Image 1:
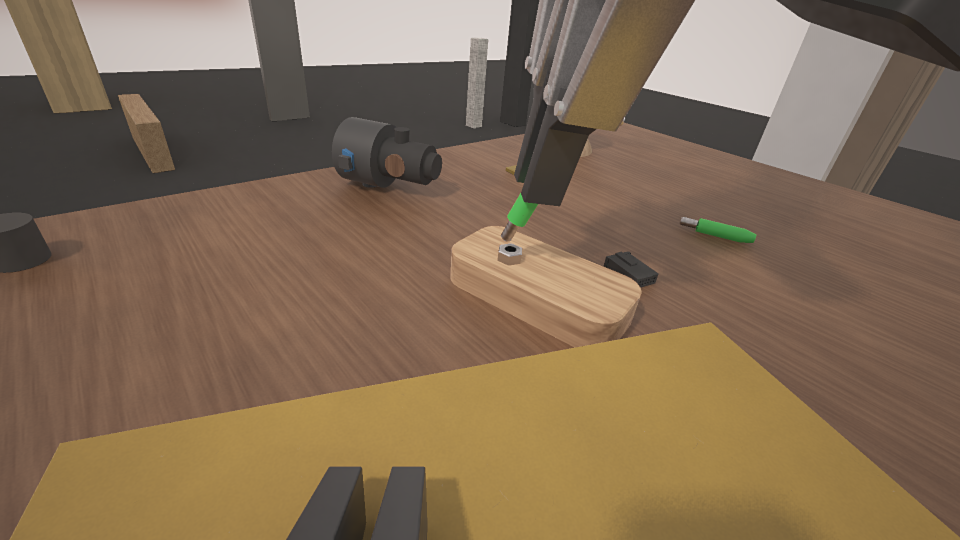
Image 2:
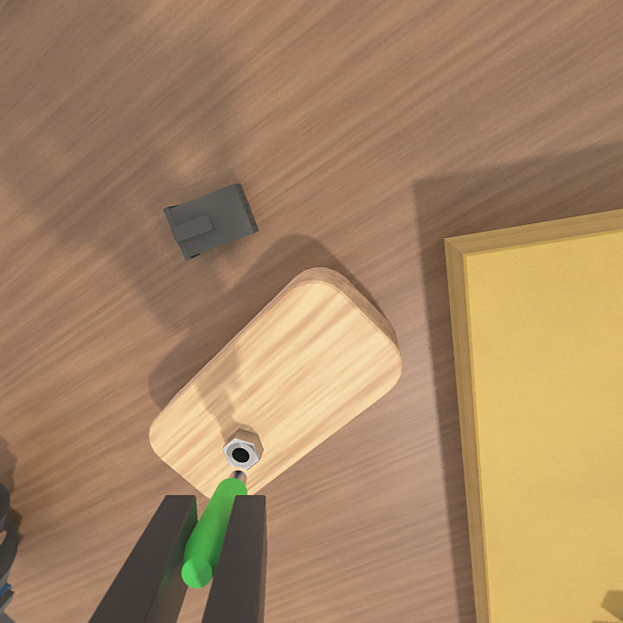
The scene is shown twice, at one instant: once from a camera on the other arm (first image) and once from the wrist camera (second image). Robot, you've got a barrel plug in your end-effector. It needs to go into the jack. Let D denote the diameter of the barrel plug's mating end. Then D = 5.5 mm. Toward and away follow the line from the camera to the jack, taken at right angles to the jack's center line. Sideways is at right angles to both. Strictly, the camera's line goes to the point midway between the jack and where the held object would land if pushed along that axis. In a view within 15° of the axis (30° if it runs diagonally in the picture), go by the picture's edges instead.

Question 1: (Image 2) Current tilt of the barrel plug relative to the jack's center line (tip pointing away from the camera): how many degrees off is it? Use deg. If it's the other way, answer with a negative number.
+21.2
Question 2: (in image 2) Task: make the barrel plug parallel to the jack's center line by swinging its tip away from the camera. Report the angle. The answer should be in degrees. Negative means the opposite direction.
-21.2
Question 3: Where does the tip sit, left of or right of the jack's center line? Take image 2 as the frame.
right
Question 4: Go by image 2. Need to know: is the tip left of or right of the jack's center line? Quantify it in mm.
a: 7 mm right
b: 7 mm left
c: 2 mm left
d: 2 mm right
d
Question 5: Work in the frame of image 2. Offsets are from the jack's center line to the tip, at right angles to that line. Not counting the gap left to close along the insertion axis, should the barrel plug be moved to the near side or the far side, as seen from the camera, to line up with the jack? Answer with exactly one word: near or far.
near
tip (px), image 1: (505, 238)
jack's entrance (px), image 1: (510, 249)
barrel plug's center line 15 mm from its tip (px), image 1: (520, 213)
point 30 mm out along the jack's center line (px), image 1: (518, 189)
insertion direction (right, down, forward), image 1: [-0.08, 0.84, 0.54]
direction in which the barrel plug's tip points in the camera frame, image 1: [-0.42, 0.71, 0.56]
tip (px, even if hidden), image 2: (238, 477)
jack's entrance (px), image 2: (240, 455)
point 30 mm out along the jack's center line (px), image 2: (205, 535)
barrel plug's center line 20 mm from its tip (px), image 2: (224, 509)
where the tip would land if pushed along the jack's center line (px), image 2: (244, 464)
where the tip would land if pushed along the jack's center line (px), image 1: (503, 250)
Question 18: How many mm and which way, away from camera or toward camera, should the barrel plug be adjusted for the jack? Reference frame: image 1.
2 mm away from the camera.
